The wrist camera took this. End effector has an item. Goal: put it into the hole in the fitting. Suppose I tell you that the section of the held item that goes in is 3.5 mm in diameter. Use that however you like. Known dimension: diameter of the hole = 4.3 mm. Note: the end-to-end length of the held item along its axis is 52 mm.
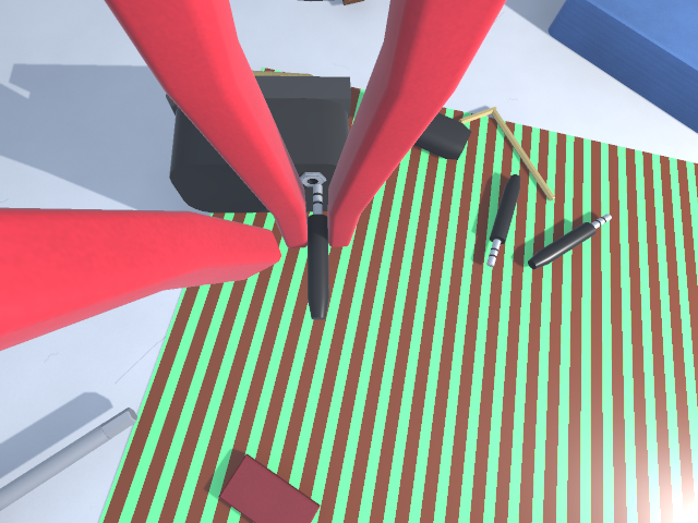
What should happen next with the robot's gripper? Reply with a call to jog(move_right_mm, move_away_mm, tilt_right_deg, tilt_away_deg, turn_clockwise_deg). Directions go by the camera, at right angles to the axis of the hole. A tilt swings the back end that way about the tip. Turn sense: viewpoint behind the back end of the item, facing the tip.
jog(-1.8, -2.5, 1, 0, 0)
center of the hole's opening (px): x=312, y=181
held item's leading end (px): x=317, y=184
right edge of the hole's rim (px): x=318, y=181
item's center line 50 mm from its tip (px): x=318, y=314
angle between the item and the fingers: 90.3°
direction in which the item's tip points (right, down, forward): [-0.03, -0.95, 0.32]
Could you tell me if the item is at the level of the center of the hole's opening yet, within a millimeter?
yes
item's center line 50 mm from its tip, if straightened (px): x=321, y=313
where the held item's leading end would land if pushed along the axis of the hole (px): x=317, y=184
